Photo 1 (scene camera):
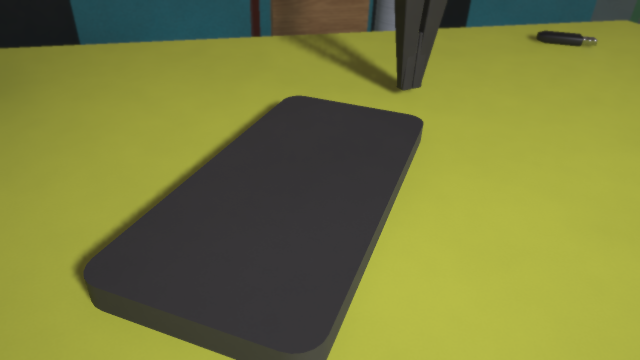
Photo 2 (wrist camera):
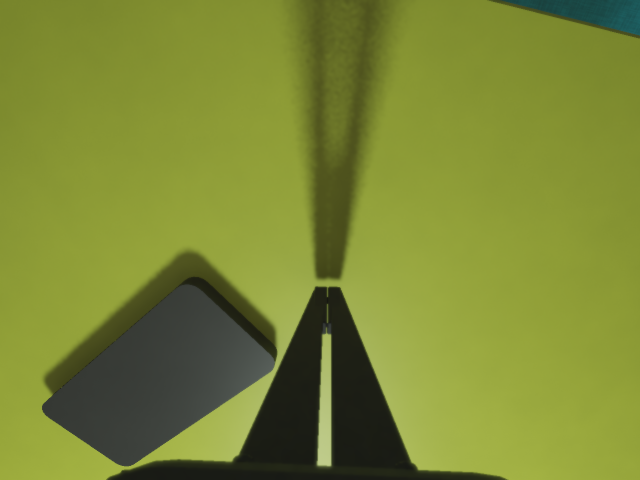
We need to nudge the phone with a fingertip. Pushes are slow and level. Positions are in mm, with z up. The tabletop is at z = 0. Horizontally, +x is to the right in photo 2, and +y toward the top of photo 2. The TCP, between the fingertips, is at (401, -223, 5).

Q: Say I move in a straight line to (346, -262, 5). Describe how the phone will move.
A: It slides along with almost no turn.

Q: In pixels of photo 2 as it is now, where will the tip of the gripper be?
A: (239, 344)
